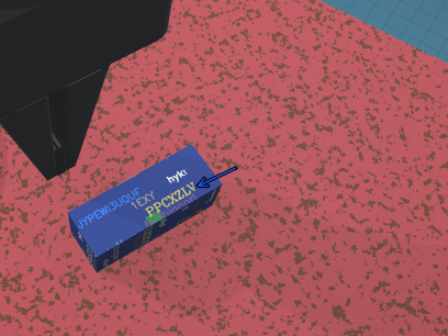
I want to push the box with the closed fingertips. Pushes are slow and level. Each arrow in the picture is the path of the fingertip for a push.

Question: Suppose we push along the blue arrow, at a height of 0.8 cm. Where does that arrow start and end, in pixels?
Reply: From [235, 167] to [198, 185]

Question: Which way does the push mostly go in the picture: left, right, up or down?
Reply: left

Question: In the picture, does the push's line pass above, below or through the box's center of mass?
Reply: Through it

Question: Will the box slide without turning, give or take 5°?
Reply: Yes
